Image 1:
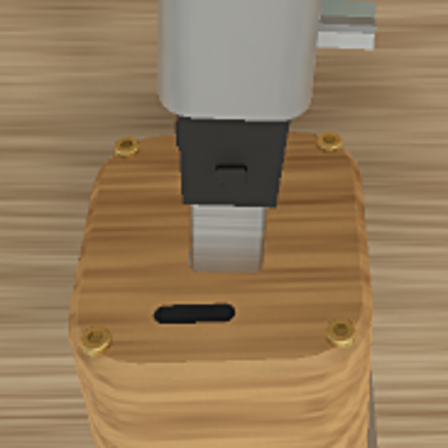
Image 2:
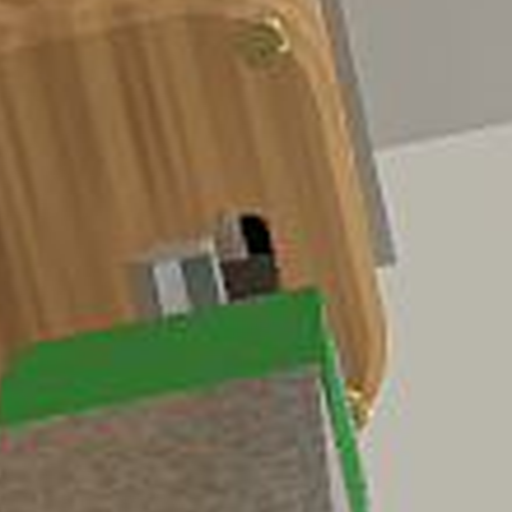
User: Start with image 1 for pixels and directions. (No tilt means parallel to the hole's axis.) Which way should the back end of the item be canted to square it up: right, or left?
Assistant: It should be canted left.
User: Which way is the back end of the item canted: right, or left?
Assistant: It's canted right.
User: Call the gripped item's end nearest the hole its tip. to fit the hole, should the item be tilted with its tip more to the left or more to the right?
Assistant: right
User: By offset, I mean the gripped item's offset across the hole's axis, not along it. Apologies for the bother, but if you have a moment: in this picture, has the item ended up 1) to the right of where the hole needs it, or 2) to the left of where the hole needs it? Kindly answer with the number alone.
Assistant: 1
